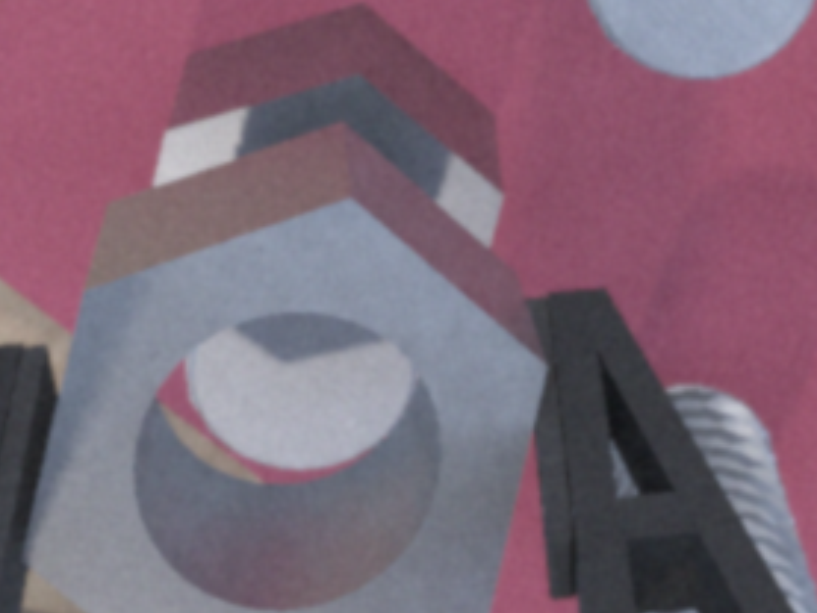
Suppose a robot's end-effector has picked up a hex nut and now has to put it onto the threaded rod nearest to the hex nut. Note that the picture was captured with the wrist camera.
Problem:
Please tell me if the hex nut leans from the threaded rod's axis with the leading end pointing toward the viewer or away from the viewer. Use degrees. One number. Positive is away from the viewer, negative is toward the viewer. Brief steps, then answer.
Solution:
If it were straight, the hex nut would be seen about 33° from end-on
It's seen about 24° from end-on
Its rear end leans 33 - 24 = 9° toward the viewer, so its leading end points away from the viewer
Answer: 9
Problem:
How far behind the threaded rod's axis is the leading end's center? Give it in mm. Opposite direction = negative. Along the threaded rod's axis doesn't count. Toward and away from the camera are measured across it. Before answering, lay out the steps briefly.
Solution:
Leading end at (289, 352), threaded rod at (303, 372)
Gap along the axis ≈ 10.1 mm
Pushed straight on, it lands at (296, 280)
Its miss has a component of 92.0 px toward the viewer
Scale that way ≈ 10.82 px/mm
Offset = 92.0 / 10.82 = 8.5 mm
Answer: -8.5
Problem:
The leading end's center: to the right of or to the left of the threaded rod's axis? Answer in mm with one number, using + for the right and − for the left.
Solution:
-1.3
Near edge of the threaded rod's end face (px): (313, 275)
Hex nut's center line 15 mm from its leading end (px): (289, 447)
